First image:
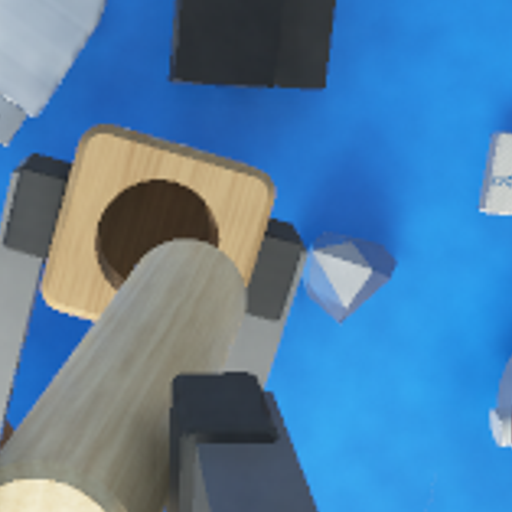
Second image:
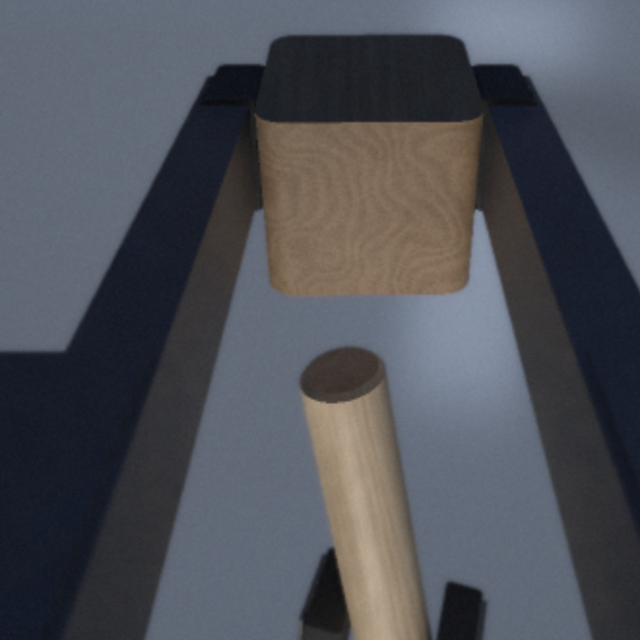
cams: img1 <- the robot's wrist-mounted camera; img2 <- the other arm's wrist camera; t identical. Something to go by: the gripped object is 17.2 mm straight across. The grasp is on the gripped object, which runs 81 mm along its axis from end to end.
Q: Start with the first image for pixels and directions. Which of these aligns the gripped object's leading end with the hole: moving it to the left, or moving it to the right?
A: left
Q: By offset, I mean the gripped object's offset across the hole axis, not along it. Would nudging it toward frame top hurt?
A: No
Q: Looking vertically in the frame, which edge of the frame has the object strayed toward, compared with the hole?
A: The bottom edge
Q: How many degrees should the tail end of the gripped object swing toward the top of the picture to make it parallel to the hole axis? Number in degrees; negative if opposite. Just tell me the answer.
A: 9
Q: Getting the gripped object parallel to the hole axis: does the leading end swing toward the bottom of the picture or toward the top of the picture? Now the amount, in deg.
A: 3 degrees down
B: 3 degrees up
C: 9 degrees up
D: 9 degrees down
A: D
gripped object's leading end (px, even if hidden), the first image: (188, 296)
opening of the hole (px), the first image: (157, 243)
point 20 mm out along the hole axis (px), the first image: (159, 256)
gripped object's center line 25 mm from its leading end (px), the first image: (156, 352)
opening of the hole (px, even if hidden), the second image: (367, 241)
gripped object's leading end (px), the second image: (341, 368)
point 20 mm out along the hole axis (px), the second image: (367, 323)
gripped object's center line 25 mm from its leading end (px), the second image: (361, 471)
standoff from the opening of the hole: 28.5 mm
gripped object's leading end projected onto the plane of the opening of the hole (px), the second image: (338, 254)
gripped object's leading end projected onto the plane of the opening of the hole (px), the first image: (180, 273)
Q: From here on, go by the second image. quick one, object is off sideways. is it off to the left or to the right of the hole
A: to the left
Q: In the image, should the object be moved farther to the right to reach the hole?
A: Yes
